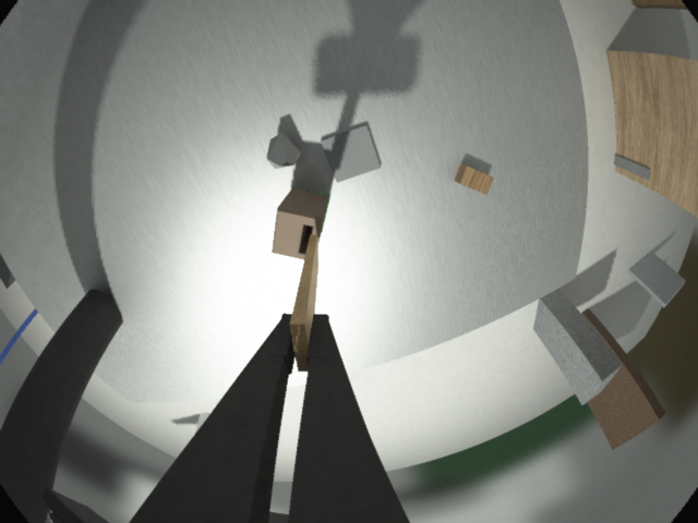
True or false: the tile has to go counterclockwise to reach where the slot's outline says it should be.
False.

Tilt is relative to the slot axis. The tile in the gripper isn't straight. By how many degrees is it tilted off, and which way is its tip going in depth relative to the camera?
11°, tip away from the camera

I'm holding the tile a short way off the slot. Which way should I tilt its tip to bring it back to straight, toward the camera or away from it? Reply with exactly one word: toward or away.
toward

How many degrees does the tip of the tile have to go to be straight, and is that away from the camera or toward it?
11°, toward the camera

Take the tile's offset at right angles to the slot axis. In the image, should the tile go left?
Yes

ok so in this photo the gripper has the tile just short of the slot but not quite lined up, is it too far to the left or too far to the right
too far to the right

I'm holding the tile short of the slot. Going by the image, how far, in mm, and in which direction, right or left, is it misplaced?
7.9 mm, right
